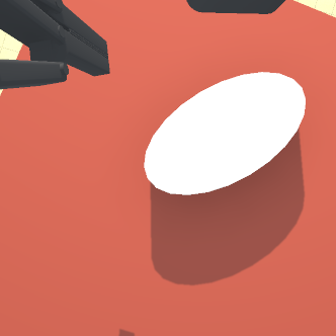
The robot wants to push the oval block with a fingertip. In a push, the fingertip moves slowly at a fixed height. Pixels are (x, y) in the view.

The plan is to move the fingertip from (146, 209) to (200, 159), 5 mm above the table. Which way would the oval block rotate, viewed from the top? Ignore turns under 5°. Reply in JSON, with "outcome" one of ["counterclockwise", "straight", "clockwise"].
{"outcome": "straight"}
